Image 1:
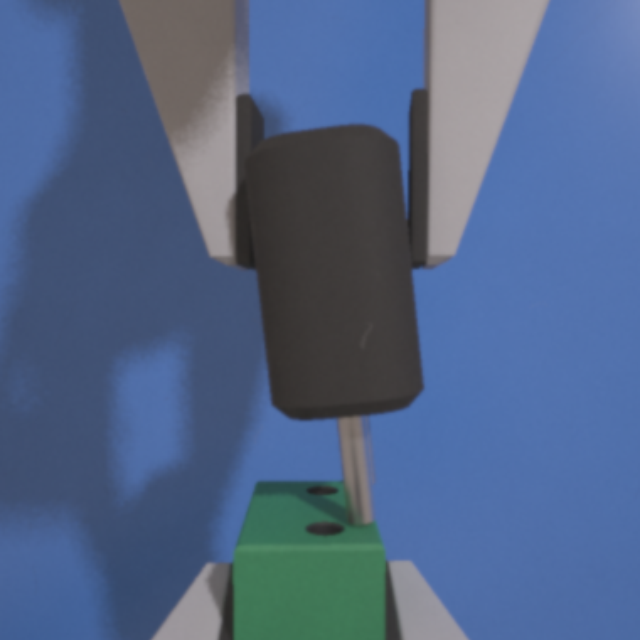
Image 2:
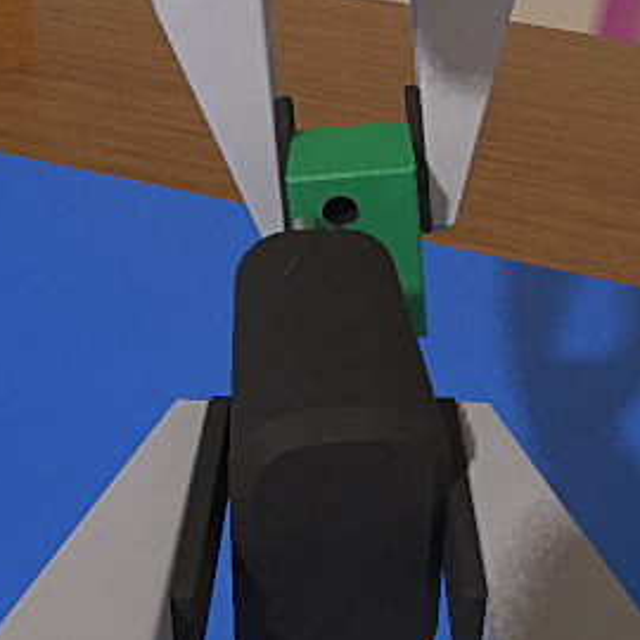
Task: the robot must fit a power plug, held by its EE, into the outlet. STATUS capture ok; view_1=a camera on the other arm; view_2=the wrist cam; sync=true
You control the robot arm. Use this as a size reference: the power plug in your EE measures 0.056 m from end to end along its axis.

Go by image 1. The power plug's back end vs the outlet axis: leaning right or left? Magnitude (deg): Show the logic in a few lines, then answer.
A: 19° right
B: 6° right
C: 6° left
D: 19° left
Leading end at (363, 501)
50 mm back along its center line: (331, 199)
If it were straight, that would be at (365, 198)
The difference has a component of 34.1 px left
At about 6.15 px/mm, that's 34.1 / 6.15 = 5.5 mm
Its back end leans asin(5.5 / 50) = 6° that way, so its leading end points right
Final answer: C
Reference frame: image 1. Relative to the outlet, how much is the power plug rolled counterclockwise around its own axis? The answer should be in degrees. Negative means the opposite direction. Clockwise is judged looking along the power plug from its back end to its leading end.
-7
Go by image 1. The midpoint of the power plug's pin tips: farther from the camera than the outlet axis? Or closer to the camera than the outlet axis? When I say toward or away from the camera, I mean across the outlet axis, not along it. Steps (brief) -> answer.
Image 1: leading end at (363, 501), outlet at (323, 507)
Image 2: leading end at (306, 274), outlet at (346, 263)
Let g be the gap along the axis, d the offset away from image 1's camera, and s the offset to the right in image 1
s ≈ 6.6 mm
In image 1 it looks 0.9 mm out along the axis: 0.95 g + 0.31 d - 0.01 s = 0.9
In image 2 it looks 1.9 mm out along the axis: 0.53 g + 0.85 d + 0.04 s = 1.9
Solving: g = 0.5 mm, d = 1.6 mm
Final answer: Farther
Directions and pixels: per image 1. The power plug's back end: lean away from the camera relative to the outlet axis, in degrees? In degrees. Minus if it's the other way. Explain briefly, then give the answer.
Leading end at (363, 501)
50 mm back along its center line: (331, 199)
If it were straight, that would be at (365, 198)
The difference has a component of 0.2 px closer to the camera
At about 1.19 px/mm, that's 0.2 / 1.19 = 0.2 mm
Its back end leans asin(0.2 / 50) = 0° that way
Final answer: 0
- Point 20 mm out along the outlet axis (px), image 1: (324, 385)
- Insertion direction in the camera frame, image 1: [0.00, 1.00, 0.04]
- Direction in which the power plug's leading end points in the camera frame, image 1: [0.11, 0.99, 0.04]
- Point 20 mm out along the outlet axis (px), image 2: (345, 339)
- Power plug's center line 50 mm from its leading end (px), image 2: (336, 525)
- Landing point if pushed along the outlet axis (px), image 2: (306, 273)
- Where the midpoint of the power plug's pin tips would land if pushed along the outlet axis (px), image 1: (363, 504)
